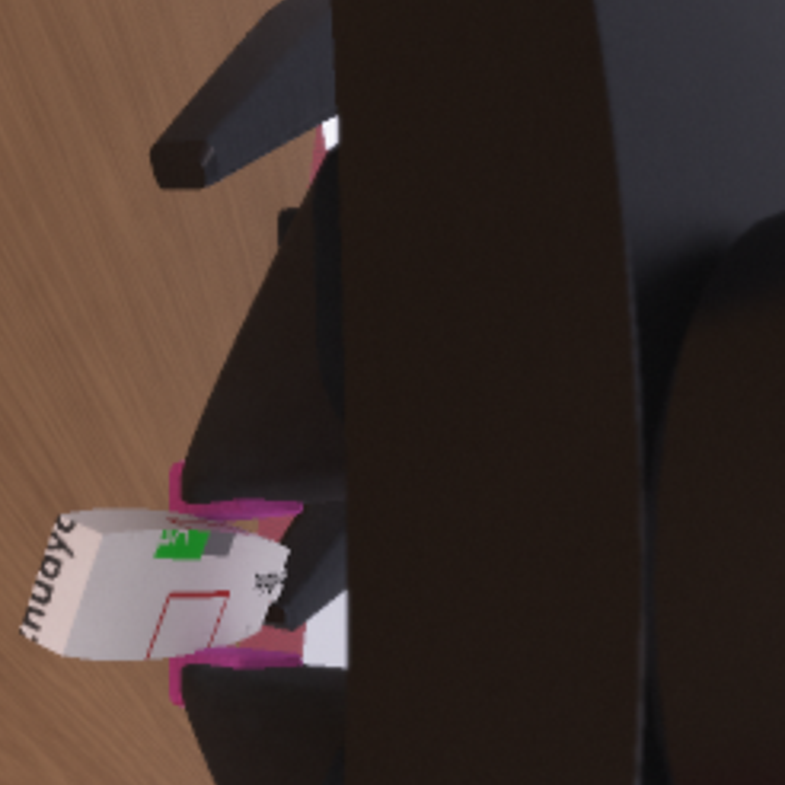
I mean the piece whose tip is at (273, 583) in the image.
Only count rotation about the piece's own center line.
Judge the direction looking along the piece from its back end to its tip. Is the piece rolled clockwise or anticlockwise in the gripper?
clockwise

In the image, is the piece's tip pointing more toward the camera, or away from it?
away
